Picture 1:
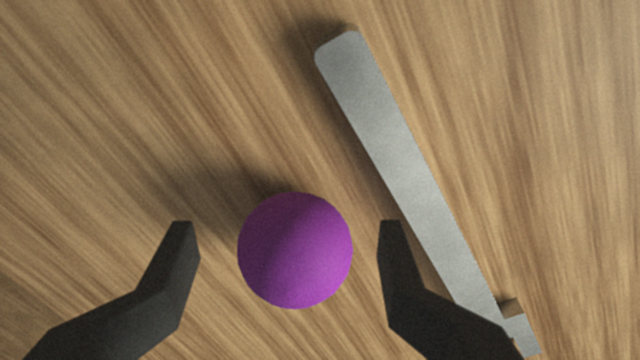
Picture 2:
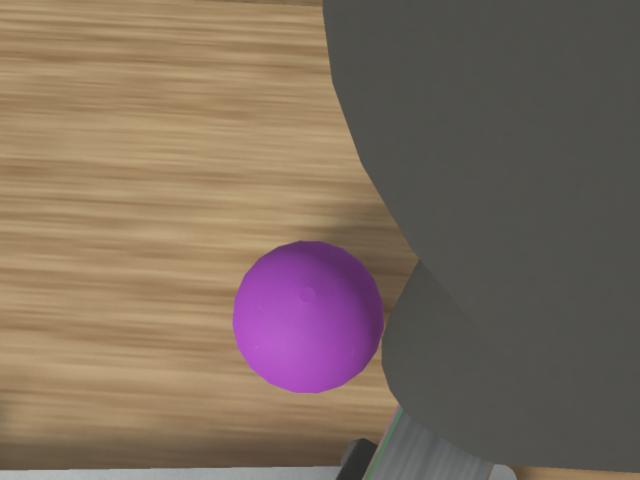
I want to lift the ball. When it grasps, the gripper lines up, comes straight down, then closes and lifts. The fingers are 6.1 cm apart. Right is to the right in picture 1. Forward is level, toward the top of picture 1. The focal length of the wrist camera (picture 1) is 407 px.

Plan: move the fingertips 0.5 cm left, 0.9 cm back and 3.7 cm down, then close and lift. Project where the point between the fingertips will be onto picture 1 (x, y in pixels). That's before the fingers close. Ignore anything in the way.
[281, 197]

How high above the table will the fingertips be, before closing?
2.8 cm

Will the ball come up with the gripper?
No.
